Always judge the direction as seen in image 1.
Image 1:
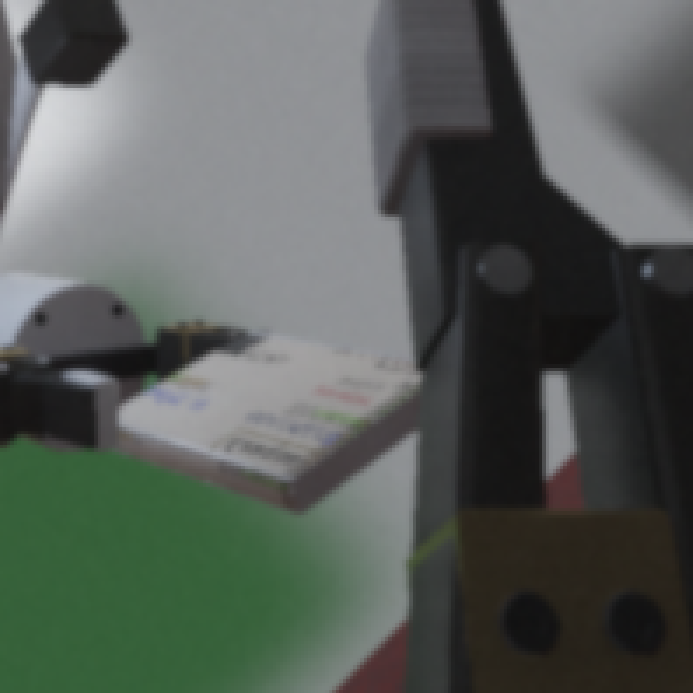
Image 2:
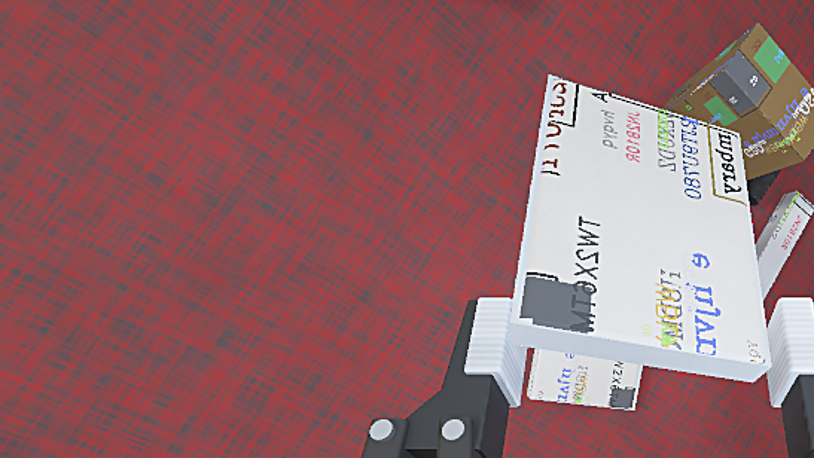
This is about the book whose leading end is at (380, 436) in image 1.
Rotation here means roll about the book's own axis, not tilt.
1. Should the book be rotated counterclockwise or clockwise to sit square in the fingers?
Clockwise
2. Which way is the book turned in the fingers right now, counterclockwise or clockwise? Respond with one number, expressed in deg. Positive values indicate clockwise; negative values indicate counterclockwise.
-19
